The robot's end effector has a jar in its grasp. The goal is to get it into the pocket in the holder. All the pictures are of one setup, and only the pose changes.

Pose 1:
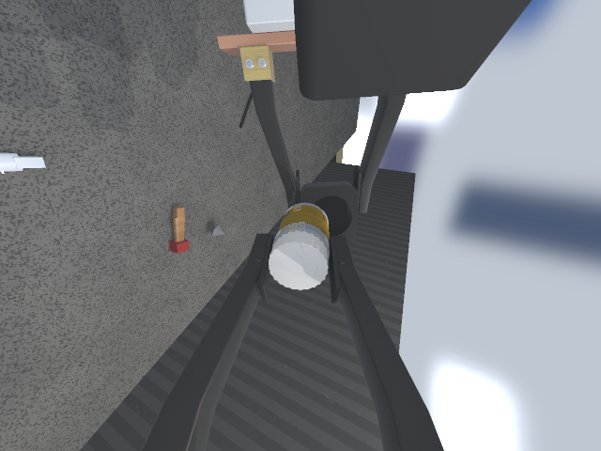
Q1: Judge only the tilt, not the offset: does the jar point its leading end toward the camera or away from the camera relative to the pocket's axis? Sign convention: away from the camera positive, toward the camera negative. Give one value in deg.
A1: -5.2
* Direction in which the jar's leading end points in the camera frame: [0.10, -0.47, 0.88]

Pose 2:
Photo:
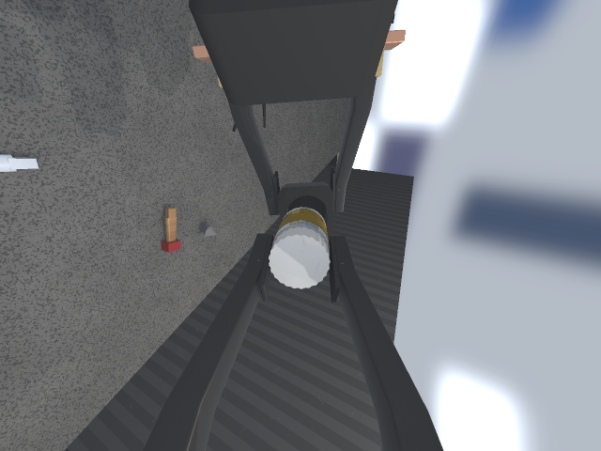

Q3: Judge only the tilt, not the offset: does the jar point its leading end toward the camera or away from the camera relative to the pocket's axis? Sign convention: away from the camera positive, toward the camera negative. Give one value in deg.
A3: +0.5
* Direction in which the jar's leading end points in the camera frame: [0.06, -0.34, 0.94]

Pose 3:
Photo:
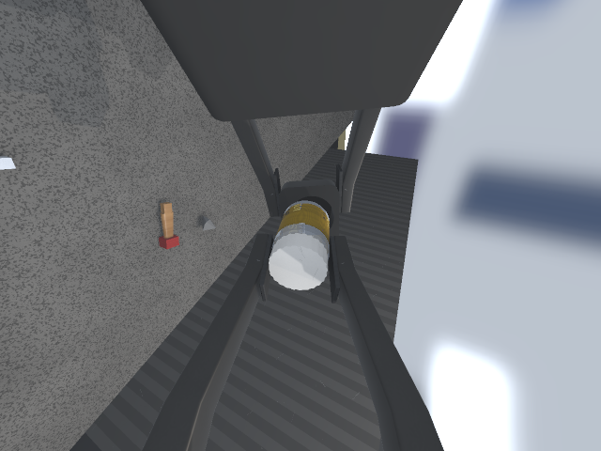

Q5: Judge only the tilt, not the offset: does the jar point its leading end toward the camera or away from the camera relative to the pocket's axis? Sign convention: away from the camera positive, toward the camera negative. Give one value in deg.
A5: -6.9
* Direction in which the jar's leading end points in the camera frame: [0.12, -0.53, 0.84]

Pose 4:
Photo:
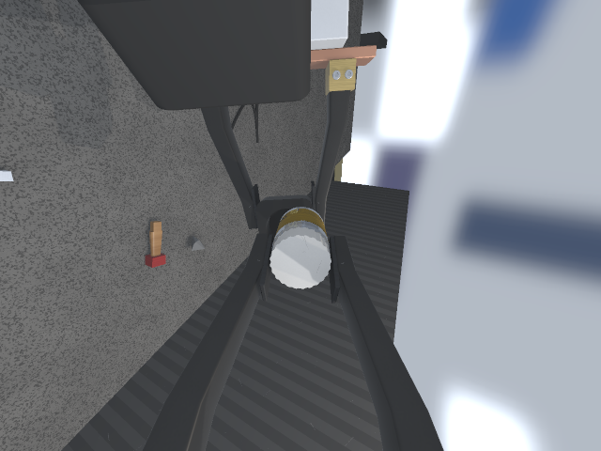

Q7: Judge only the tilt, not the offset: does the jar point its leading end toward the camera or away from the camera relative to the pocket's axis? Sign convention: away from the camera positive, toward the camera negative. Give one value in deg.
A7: -3.8
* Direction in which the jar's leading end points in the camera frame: [0.02, -0.35, 0.94]

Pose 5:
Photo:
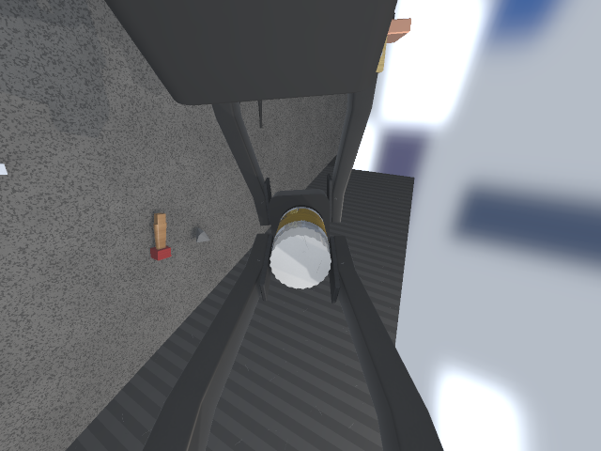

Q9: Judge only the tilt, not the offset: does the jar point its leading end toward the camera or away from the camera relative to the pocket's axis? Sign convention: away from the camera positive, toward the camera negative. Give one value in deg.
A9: 0.0
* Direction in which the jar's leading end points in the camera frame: [0.02, -0.35, 0.94]

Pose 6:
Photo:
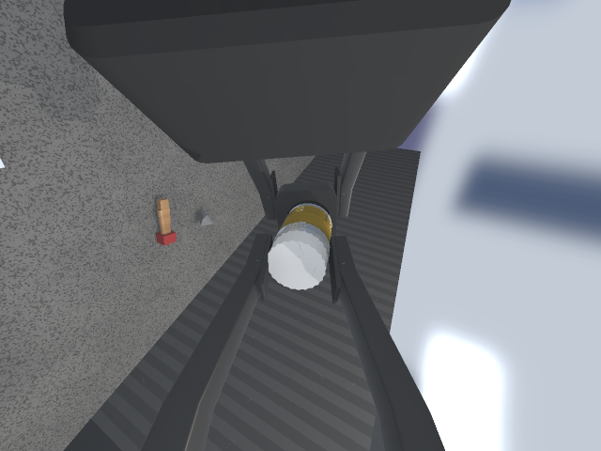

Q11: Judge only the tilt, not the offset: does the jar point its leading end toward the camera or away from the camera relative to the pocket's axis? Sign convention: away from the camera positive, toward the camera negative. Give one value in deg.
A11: +0.9
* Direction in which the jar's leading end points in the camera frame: [0.17, -0.45, 0.88]

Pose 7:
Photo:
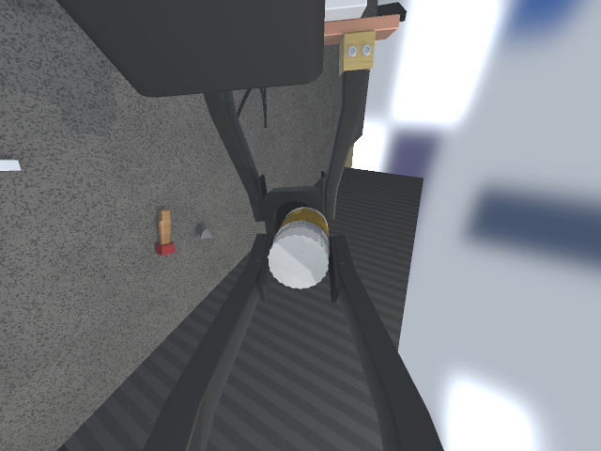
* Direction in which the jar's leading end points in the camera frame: [0.10, -0.34, 0.93]

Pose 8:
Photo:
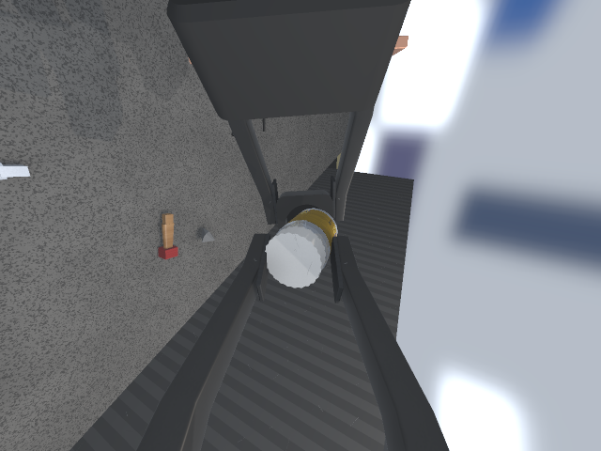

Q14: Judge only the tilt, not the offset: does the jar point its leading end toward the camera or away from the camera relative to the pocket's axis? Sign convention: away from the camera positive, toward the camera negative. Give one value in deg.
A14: +2.8
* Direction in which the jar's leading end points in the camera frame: [0.30, -0.30, 0.90]
